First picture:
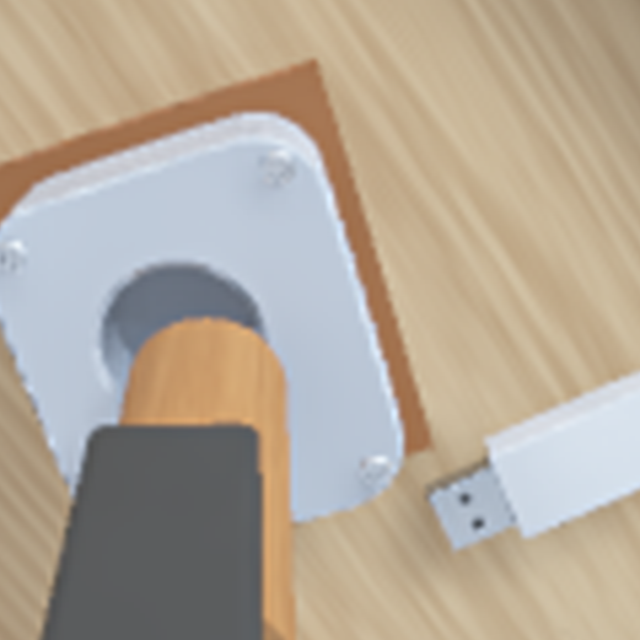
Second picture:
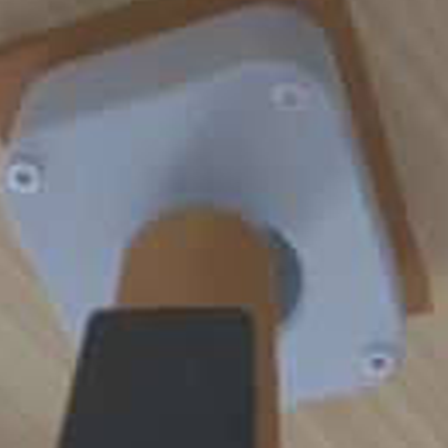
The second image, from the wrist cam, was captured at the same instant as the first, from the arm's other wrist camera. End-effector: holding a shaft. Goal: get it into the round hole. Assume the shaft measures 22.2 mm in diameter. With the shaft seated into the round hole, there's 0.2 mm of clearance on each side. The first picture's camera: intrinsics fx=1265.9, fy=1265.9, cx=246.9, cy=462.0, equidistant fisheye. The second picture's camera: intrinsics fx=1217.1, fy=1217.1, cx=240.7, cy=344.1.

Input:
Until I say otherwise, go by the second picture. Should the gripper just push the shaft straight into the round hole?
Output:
Not yet. Swing the shaft's rear end 6 deg away from the camera, pivoting on its tip. Shift the shaft 4 mm right and 5 mm away from the camera. Then push it straight in.
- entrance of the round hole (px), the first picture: (178,346)
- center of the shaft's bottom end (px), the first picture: (207,391)
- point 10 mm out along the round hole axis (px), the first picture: (173,371)
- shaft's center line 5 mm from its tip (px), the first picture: (205,409)
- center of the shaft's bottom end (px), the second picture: (198,276)
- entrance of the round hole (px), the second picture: (228,285)
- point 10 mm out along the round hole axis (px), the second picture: (227,324)
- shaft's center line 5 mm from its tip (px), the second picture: (196,293)
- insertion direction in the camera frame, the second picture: [0.01, -0.60, 0.80]
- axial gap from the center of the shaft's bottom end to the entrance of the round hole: 5 mm
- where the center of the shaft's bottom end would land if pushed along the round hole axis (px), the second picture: (199,257)
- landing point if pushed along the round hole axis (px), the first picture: (208,378)
